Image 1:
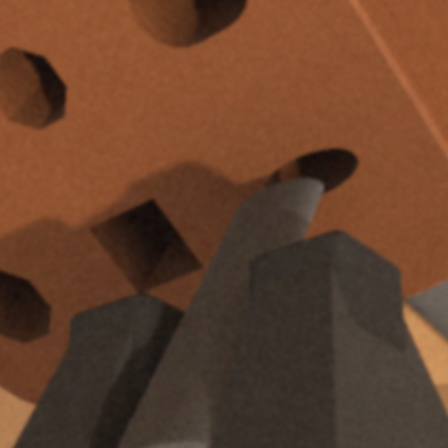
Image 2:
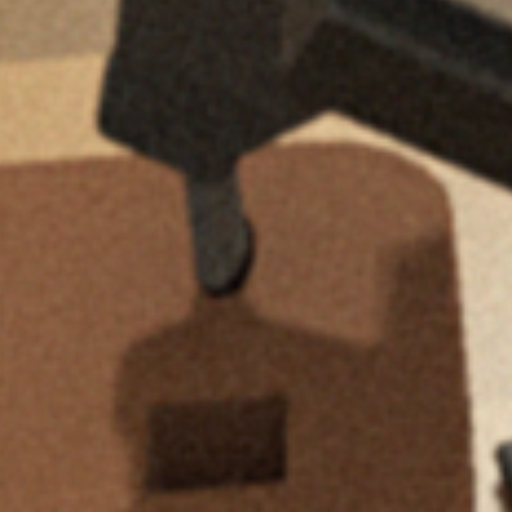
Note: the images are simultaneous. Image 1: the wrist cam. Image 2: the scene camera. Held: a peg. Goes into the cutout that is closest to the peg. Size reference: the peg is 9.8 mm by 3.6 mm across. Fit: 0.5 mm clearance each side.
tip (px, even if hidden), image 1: (280,198)
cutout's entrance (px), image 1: (309,176)
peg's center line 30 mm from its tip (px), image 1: (190,398)
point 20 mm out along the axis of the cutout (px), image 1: (247,301)
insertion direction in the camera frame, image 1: [0.32, -0.56, 0.76]
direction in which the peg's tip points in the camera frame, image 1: [0.27, -0.54, 0.80]
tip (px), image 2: (221,255)
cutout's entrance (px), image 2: (224,251)
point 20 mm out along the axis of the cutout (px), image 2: (193,20)
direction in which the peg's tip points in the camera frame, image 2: [-0.02, 0.85, 0.52]
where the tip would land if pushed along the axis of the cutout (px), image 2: (224,276)
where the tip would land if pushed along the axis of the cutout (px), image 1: (285,187)

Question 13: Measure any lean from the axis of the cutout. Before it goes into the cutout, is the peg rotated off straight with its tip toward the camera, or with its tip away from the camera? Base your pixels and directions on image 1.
It's rotated with its tip away from the camera.

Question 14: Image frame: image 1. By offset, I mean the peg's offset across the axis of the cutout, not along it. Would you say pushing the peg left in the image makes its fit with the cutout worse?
Yes

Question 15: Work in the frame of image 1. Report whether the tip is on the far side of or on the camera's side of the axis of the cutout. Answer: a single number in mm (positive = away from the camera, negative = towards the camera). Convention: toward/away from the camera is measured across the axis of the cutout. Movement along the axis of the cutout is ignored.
2.4

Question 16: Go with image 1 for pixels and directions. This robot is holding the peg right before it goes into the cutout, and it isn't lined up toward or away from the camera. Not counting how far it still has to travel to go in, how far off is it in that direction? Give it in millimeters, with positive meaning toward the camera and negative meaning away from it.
-2.4 mm

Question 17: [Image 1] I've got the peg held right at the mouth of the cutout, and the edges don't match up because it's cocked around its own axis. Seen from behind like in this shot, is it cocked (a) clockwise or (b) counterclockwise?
a

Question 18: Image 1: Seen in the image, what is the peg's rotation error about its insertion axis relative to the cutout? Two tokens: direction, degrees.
clockwise 3
